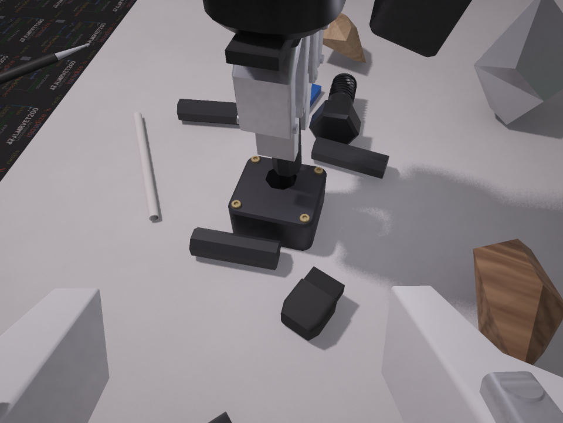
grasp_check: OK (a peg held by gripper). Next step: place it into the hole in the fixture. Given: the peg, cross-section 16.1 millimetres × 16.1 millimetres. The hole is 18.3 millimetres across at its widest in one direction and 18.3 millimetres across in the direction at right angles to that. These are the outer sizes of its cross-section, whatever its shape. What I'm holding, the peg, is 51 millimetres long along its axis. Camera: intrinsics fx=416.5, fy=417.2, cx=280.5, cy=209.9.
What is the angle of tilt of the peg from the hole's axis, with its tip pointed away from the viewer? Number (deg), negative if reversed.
3

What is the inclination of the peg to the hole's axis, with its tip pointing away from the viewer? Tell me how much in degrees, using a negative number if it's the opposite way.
3

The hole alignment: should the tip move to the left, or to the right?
Left

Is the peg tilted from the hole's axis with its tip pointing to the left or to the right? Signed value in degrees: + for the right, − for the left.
2
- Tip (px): [287, 165]
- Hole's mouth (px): [281, 177]
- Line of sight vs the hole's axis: 42°
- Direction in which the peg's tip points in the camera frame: [0.06, 0.57, 0.82]
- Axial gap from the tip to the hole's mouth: 10.5 mm
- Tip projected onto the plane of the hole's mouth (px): [287, 177]
